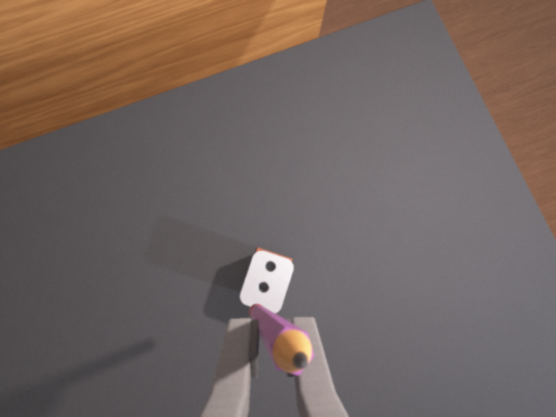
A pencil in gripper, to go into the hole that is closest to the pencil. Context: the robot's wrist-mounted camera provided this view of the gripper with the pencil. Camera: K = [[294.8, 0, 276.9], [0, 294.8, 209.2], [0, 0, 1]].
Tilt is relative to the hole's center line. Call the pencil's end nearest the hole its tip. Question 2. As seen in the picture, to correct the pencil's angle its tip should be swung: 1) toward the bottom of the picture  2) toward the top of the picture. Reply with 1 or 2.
2
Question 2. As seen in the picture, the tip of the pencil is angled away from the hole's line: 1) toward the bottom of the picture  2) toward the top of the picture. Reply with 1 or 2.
1
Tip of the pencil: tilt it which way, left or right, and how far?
6° to the right
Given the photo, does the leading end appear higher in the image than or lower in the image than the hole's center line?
lower
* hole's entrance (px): (263,287)
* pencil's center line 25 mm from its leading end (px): (258,313)
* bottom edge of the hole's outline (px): (263,293)
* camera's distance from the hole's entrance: 28.2 cm
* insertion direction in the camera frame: [-0.02, 0.14, 0.99]
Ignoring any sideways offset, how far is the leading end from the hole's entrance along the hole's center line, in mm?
Can't tell exactly from nearly end-on: probably 57 to 86 mm. A look from the side would help.
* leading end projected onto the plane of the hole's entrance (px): (260,292)
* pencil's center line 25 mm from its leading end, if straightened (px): (254,320)
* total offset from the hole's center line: 5.6 mm
